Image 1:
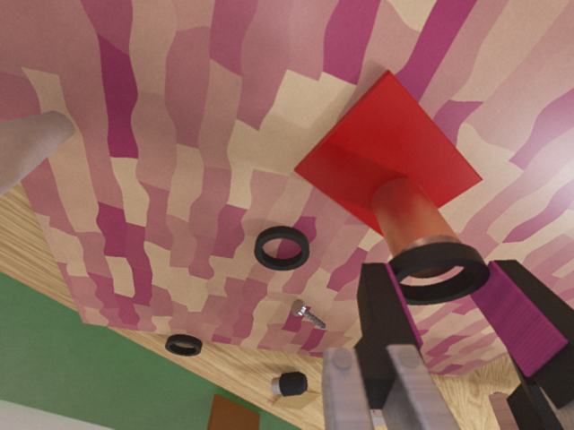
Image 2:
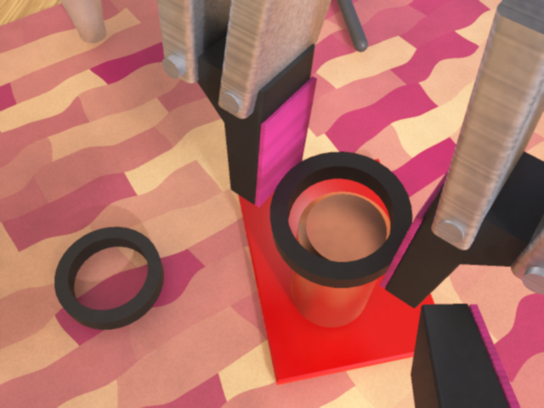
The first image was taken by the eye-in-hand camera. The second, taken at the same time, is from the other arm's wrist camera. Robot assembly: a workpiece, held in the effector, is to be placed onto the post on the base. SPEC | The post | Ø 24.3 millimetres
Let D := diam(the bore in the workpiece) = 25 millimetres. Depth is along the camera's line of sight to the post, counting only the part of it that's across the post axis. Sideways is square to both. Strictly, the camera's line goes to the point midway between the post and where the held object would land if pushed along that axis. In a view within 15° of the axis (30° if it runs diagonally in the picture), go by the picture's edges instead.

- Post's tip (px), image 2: [346, 227]
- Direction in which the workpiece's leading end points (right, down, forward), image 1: [0.02, -0.72, 0.69]
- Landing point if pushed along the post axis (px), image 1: [425, 264]
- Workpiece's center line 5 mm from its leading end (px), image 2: [340, 214]
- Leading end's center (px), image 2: [339, 223]
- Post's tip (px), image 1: [431, 262]
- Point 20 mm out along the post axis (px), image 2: [359, 183]

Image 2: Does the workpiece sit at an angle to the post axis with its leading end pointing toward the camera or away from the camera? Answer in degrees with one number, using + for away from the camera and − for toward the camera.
+7

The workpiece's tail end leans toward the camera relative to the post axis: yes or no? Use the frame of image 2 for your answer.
Yes
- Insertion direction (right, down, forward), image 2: [-0.02, 0.53, 0.85]
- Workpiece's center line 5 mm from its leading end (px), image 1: [433, 281]
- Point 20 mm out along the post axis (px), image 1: [458, 312]
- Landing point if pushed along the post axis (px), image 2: [337, 227]
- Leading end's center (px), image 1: [427, 269]

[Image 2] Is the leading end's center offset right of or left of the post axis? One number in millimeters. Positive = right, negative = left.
-2.1

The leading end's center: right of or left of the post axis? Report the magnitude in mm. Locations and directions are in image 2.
2.1 mm left

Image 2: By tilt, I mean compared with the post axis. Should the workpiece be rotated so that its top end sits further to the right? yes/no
yes

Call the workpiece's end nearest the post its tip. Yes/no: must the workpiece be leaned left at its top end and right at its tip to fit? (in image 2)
no
